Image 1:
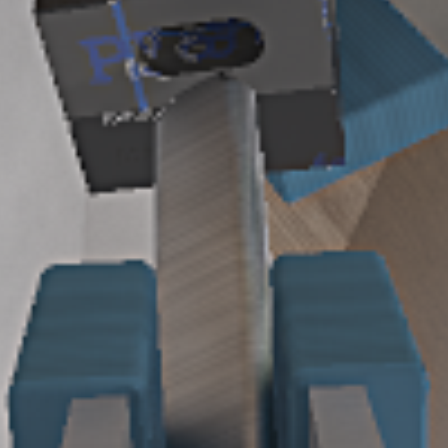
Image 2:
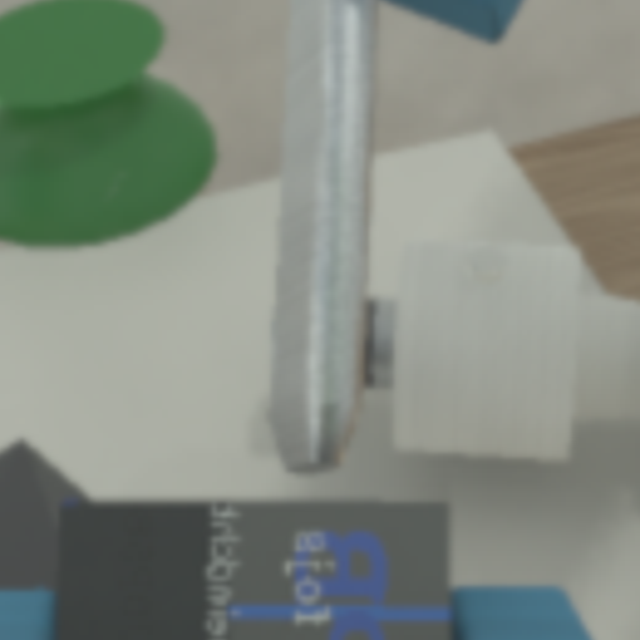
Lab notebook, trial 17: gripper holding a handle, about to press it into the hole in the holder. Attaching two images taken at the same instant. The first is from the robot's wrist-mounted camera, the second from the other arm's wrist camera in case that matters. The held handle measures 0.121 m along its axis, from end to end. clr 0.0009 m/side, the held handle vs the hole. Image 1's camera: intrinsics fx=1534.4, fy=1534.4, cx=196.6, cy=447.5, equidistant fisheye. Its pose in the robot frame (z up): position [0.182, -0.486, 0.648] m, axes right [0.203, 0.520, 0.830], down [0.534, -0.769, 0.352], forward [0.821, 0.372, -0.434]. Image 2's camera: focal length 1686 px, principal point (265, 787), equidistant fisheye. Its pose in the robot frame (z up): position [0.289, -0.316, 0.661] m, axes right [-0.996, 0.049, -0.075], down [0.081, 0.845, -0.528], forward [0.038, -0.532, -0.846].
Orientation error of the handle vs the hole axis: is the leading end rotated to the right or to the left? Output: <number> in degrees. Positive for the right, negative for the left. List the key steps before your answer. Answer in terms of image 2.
Leading end at (311, 469)
30 mm back along its center line: (330, 86)
If it were straight, that would be at (317, 95)
The difference has a component of 12.9 px to the right
At about 13.05 px/mm, that's 12.9 / 13.05 = 1.0 mm
Its back end leans asin(1.0 / 30) = 2° that way, so its leading end points to the left
=> -2
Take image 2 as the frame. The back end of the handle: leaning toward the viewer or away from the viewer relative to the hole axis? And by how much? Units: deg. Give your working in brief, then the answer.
Leading end at (311, 469)
30 mm back along its center line: (330, 86)
If it were straight, that would be at (317, 95)
The difference has a component of 9.7 px toward the viewer
At about 5.18 px/mm, that's 9.7 / 5.18 = 1.9 mm
Its back end leans asin(1.9 / 30) = 4° that way, so its leading end points away from the viewer
=> 4° toward
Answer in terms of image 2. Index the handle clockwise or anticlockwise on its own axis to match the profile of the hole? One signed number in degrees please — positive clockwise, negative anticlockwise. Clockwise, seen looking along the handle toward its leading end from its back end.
23
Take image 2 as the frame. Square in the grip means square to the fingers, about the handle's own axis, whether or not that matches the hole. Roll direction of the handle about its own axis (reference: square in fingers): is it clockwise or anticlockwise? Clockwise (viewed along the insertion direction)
Anticlockwise
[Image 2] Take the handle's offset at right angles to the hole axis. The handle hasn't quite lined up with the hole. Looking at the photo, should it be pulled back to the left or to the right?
It should be pulled back to the right.
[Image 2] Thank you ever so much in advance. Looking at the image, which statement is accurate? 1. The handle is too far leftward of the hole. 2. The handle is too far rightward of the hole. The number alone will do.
1
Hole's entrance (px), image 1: (201, 47)
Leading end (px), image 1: (203, 92)
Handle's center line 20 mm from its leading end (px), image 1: (209, 218)
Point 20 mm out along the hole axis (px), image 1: (195, 174)
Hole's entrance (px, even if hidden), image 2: (342, 530)
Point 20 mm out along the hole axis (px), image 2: (346, 270)
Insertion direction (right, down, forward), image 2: [-0.02, 1.00, -0.01]
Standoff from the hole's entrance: 4.6 mm
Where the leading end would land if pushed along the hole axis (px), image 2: (310, 530)
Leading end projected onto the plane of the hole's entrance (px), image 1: (204, 65)
